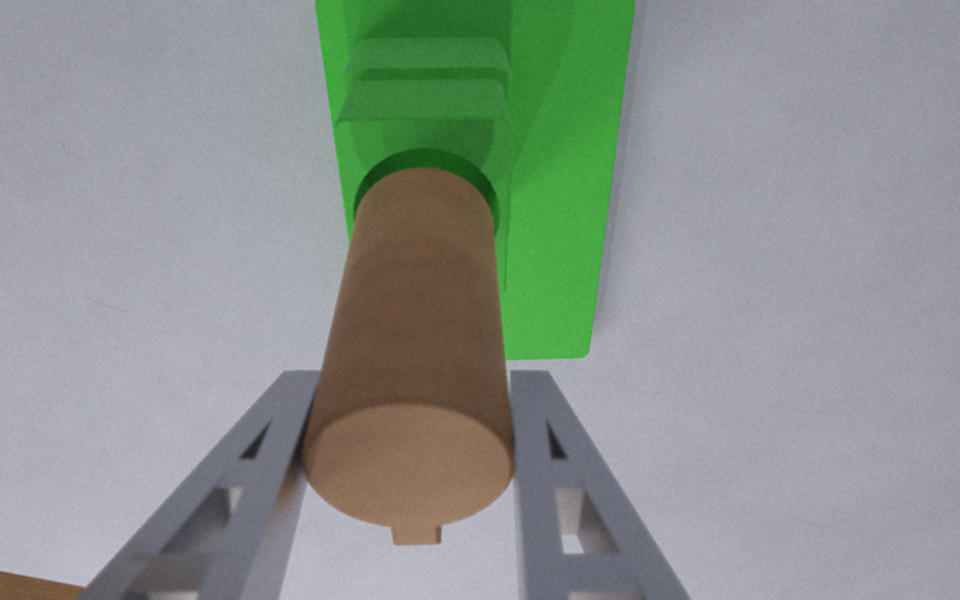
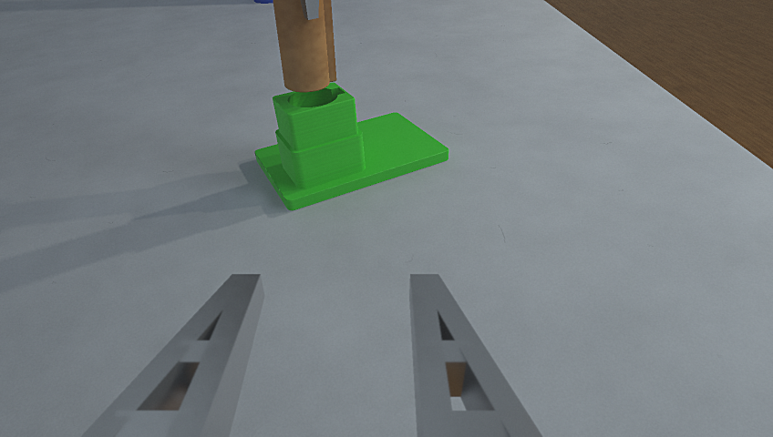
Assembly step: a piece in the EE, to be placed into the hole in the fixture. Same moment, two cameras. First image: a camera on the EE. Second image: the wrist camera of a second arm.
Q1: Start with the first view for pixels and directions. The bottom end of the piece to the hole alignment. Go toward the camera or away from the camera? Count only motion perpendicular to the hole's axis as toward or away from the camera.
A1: Away
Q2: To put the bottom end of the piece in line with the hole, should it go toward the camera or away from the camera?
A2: Away
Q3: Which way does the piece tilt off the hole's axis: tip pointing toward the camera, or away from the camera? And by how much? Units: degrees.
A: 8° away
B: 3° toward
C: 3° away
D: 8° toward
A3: B
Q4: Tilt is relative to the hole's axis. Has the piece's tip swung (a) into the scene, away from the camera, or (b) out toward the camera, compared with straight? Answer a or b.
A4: b
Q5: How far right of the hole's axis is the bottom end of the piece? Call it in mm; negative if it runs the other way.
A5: 0
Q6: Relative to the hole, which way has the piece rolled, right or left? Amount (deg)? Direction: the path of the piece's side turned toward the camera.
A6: 0°
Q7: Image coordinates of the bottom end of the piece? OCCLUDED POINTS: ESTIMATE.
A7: (425, 228)
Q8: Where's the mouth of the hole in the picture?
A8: (427, 217)
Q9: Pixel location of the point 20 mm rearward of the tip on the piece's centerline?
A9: (419, 310)
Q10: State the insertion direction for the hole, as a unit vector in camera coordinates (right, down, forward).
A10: [-0.04, -0.59, 0.81]
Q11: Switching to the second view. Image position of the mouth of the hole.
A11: (312, 97)
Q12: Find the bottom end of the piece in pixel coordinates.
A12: (307, 84)
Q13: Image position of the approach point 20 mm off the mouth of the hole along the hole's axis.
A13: (306, 55)
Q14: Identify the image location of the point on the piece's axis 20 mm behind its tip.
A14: (302, 41)
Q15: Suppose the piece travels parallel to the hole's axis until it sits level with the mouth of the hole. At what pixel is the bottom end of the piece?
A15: (309, 98)
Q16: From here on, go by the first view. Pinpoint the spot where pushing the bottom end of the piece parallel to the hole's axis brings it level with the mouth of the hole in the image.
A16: (426, 207)
